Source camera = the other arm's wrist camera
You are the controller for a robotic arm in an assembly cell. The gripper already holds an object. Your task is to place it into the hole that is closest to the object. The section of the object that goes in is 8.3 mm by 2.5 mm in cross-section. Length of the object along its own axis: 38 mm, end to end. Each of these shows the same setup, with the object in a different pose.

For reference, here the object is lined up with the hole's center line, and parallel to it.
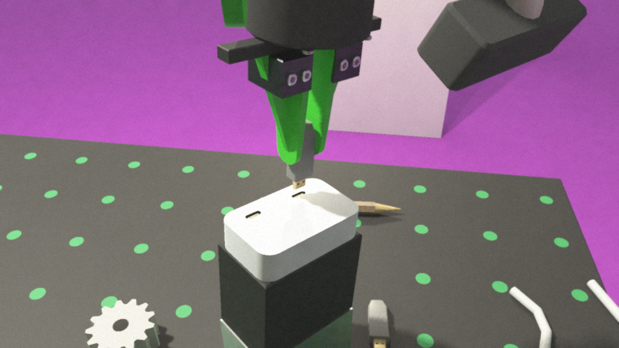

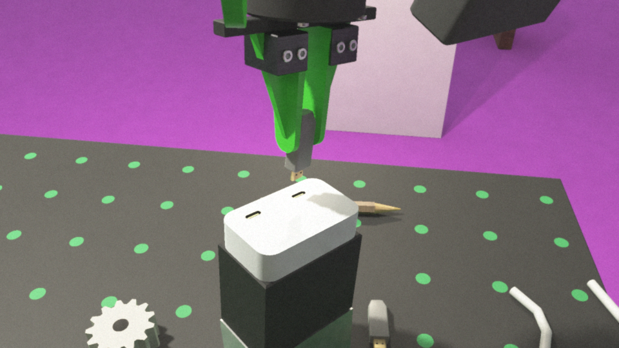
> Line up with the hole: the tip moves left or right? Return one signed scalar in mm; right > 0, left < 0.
2
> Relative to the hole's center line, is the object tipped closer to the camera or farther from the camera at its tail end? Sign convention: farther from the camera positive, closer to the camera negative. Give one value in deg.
2
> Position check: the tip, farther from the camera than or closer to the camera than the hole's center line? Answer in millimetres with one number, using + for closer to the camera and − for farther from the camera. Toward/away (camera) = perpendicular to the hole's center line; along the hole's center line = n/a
0
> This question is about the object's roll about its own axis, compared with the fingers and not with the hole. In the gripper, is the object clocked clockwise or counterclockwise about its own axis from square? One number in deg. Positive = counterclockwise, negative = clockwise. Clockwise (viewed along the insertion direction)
10
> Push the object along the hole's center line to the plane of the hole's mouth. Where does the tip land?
x=295, y=194

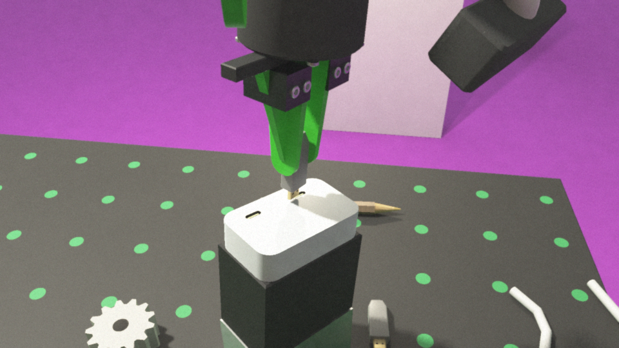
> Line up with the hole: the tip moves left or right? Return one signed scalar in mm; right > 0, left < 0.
3
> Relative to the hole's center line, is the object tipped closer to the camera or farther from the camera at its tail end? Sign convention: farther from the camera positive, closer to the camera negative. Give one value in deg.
0
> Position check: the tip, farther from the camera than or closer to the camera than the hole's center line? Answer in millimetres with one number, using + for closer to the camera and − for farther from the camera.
4
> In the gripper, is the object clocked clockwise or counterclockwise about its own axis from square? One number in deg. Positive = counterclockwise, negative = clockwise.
0
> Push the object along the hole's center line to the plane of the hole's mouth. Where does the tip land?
x=292, y=199

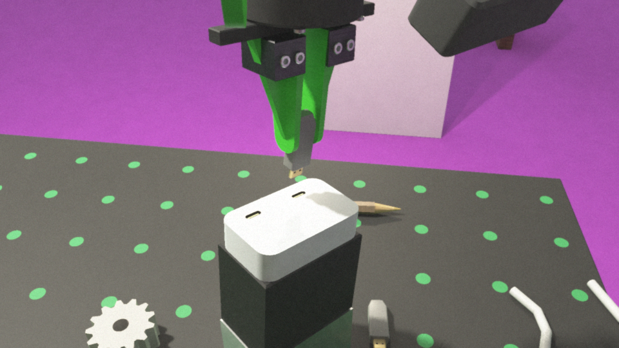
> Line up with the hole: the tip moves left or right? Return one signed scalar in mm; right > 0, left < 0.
2
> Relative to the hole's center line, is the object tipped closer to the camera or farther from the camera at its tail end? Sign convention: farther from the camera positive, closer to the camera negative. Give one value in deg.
-4
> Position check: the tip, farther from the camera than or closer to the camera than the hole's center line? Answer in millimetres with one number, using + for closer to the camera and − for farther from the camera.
-2
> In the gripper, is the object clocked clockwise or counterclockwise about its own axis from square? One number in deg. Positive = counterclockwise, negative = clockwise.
0
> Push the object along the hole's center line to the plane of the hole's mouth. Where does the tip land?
x=294, y=192

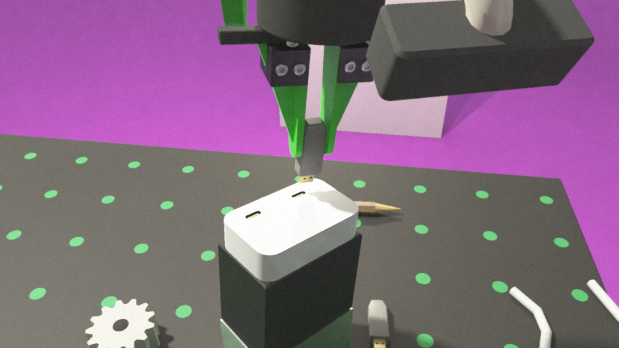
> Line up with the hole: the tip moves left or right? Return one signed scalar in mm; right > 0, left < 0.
-4
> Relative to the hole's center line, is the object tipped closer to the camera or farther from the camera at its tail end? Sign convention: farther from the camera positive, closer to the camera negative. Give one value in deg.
-4
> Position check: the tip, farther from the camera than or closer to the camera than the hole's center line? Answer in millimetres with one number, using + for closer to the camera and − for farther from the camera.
-4
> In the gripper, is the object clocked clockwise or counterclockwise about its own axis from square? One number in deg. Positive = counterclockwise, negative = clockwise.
7
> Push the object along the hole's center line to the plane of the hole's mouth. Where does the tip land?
x=305, y=191
